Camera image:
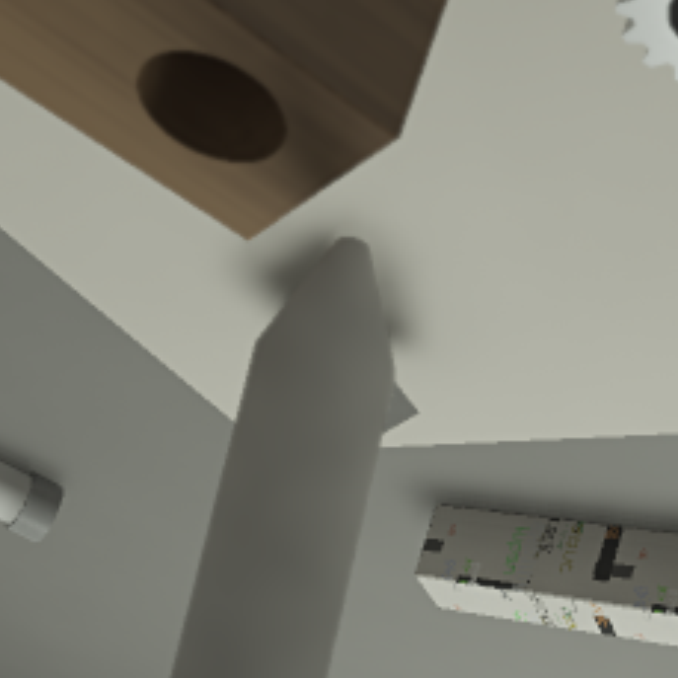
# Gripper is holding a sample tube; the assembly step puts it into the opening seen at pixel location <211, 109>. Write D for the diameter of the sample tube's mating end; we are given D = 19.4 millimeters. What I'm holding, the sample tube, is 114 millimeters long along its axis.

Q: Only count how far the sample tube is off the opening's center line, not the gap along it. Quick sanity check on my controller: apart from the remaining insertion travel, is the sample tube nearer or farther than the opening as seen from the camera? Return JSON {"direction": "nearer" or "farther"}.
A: {"direction": "farther"}

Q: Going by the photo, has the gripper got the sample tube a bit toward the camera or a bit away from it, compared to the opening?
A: A bit away from the camera, 11.8 mm.

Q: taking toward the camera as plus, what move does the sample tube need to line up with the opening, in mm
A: +11.8 mm

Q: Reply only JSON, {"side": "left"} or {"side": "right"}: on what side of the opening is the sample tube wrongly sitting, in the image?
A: {"side": "right"}

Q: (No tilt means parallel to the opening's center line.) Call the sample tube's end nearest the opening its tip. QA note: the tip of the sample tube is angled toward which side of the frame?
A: Left
